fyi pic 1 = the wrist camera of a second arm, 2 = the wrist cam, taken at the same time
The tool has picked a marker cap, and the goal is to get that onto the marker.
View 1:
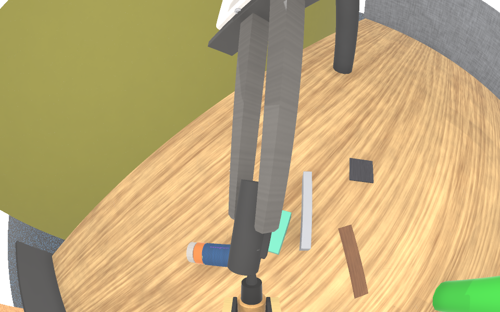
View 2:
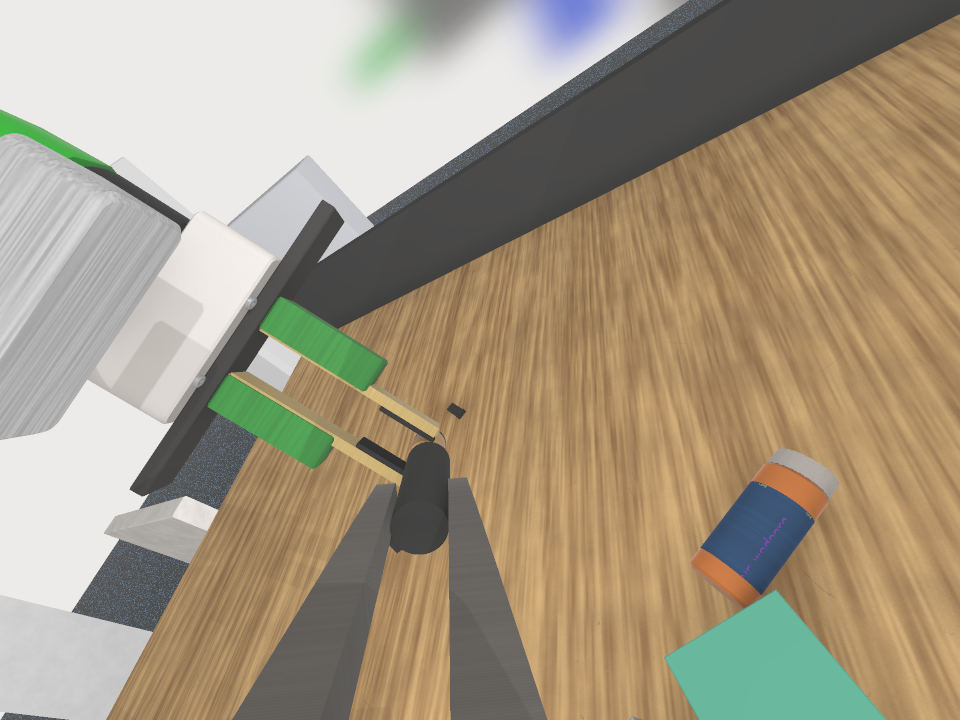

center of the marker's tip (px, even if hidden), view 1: (251, 270)
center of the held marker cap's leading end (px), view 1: (242, 268)
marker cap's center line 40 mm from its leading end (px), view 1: (256, 187)
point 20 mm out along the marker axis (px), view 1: (251, 234)
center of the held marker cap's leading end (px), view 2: (428, 461)
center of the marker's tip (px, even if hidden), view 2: (422, 471)
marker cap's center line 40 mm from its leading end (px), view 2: (420, 523)
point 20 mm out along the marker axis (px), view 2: (418, 486)
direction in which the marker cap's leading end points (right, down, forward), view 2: [-0.06, -0.17, 0.98]
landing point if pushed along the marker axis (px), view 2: (428, 460)
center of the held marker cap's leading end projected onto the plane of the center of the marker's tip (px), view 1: (242, 270)

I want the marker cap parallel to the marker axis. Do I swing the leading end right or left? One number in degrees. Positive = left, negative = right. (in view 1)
-9

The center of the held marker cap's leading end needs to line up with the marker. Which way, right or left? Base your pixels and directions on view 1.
right

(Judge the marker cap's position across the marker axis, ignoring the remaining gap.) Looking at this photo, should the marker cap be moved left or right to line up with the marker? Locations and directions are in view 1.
It should be moved right.

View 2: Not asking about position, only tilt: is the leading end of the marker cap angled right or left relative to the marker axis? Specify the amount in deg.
right, 1 deg
